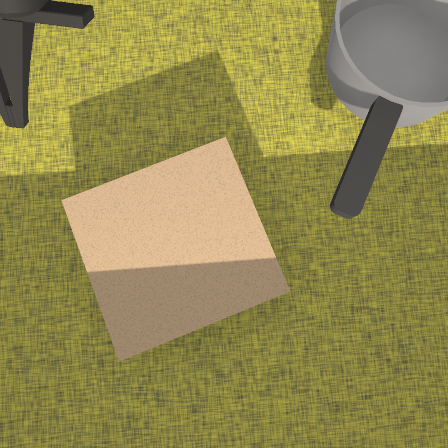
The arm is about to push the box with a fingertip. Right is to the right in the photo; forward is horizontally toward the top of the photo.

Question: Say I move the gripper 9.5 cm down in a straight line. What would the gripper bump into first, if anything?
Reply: Nothing
